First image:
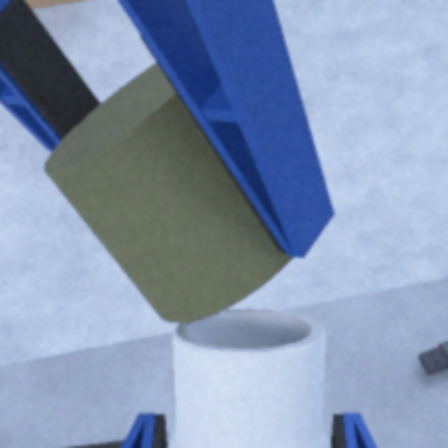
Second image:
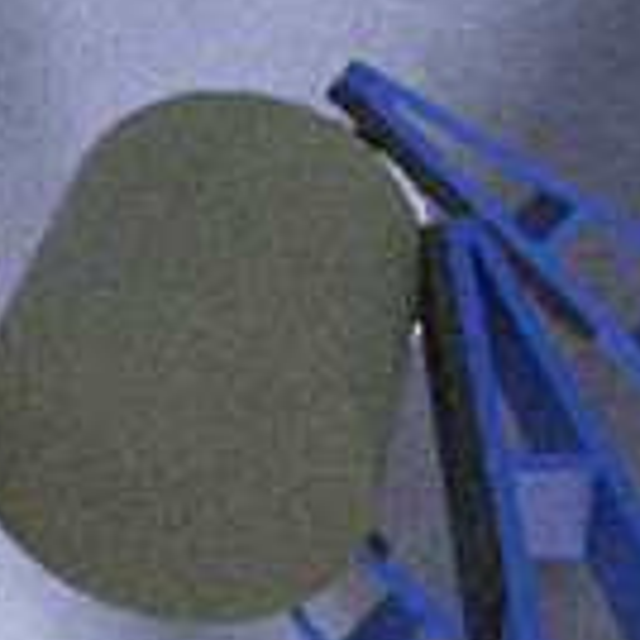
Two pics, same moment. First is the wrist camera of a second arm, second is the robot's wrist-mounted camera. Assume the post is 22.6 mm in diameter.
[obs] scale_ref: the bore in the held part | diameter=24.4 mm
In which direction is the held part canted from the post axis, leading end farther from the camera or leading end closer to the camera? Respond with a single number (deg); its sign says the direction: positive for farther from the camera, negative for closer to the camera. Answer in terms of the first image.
13
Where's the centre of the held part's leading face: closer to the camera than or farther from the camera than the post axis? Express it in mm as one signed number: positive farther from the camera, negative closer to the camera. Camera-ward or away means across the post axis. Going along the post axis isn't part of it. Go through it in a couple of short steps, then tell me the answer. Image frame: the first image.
Leading end at [235, 259], post at [249, 328]
Gap along the axis ≈ 9.2 mm
Pushed straight on, it lands at [235, 319]
Its miss has a component of 8.9 px farther from the camera
Scale that way ≈ 1.93 px/mm
Offset = 8.9 / 1.93 = 4.6 mm
So: 4.6
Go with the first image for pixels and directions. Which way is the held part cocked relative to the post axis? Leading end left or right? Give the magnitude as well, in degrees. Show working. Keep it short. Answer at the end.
Leading end at [235, 259]
20 mm back along its center line: [155, 143]
If it were straight, that would be at [234, 113]
The difference has a component of 78.1 px left
At about 7.32 px/mm, that's 78.1 / 7.32 = 10.7 mm
Its rear end leans asin(10.7 / 20) = 32° that way, so its leading end points right
So: right, 32 deg
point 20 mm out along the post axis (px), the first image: [249, 188]
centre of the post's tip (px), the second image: [298, 267]
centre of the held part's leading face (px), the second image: [242, 250]
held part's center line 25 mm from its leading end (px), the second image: [168, 457]
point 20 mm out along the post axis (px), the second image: [313, 277]
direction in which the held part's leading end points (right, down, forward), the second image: [0.22, -0.58, 0.79]
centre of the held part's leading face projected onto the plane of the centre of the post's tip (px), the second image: [240, 247]
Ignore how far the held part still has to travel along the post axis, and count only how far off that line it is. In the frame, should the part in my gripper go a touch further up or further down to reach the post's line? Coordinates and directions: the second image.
down
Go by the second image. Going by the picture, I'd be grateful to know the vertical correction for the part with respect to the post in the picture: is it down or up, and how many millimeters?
Down, 1.6 mm
